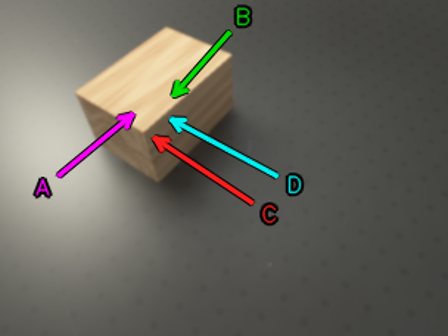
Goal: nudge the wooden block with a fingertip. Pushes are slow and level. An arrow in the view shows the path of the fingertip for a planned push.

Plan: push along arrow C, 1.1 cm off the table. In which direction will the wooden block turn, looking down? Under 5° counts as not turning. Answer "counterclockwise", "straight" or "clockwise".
clockwise
